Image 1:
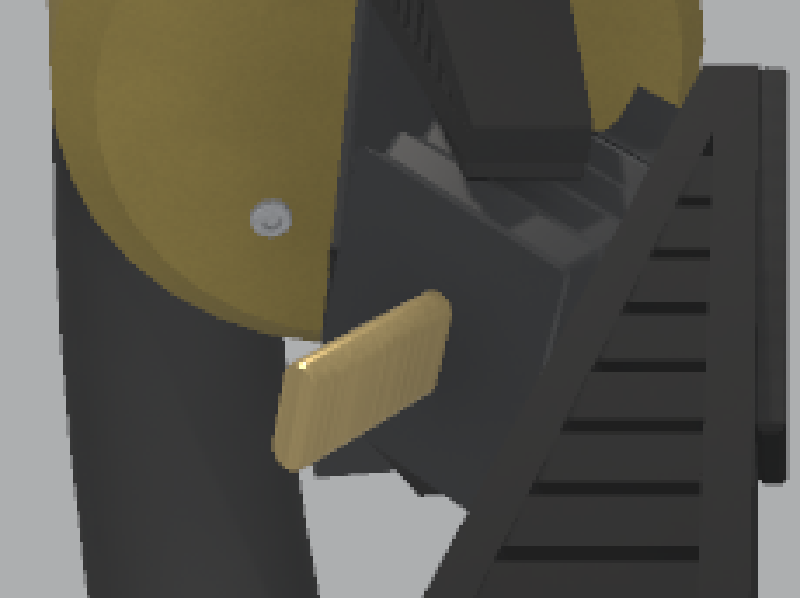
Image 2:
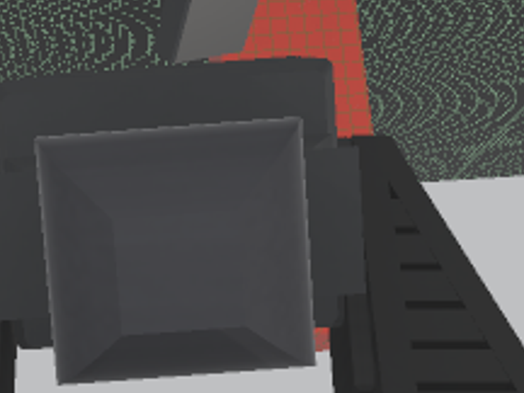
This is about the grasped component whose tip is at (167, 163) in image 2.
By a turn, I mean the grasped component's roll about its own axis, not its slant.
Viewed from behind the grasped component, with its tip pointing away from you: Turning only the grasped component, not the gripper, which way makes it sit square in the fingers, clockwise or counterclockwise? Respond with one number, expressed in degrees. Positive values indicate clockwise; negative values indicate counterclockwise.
4.4

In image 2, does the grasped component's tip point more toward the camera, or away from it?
Away

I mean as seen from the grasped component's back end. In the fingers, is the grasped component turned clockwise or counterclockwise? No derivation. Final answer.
Counterclockwise

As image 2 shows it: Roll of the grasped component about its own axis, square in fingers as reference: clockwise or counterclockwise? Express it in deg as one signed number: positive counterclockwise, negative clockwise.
4.4
